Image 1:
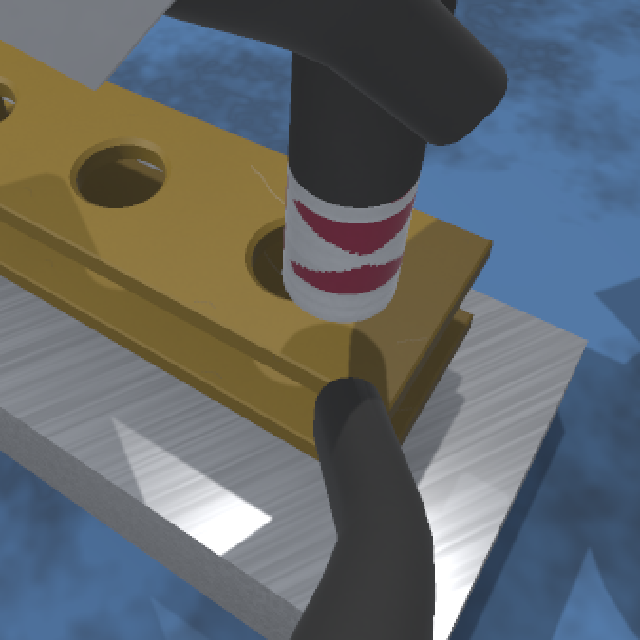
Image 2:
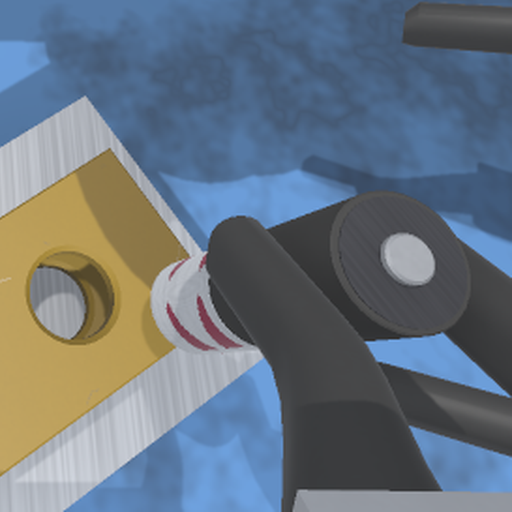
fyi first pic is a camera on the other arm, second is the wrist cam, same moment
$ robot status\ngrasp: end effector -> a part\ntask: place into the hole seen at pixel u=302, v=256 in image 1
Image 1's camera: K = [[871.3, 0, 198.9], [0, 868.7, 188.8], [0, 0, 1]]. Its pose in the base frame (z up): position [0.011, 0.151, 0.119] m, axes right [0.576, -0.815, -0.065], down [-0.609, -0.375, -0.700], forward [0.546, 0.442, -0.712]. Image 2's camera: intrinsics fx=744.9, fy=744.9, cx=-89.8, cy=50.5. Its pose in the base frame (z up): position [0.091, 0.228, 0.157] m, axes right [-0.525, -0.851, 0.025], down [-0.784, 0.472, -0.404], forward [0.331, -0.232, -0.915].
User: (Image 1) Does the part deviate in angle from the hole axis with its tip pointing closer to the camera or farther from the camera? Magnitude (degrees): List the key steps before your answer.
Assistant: If it were straight, the part would be seen about 39° from end-on
It's seen about 37° from end-on
Its back end leans 39 - 37 = 2° closer to the camera, so its tip points farther from the camera
So: 2° farther
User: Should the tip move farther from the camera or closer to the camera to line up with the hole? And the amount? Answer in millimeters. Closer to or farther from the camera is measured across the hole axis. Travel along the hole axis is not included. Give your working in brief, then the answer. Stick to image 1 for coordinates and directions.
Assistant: Image 1: tip at (339, 276), hole at (302, 256)
Image 2: tip at (193, 306), hole at (73, 293)
Let g be the gap along the axis, d the offset away from image 1's camera, and s the offset to the right in image 1
s ≈ 5.2 mm
In image 1 it looks -2.4 mm out along the axis: 0.64 g + 0.77 d - 0.02 s = -2.4
In image 2 it looks 16.4 mm out along the axis: 0.25 g - 0.57 d + 0.78 s = 16.4
Solving: g = 14.7 mm, d = -15.2 mm
So: 15.2 mm farther
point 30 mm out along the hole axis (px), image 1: (306, 105)
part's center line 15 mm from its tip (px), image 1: (348, 198)
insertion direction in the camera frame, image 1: [0.06, 0.70, 0.71]
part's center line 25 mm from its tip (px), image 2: (273, 288)
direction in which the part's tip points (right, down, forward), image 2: [-0.07, 0.41, 0.91]
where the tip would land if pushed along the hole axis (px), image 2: (162, 314)
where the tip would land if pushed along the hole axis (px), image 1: (333, 343)
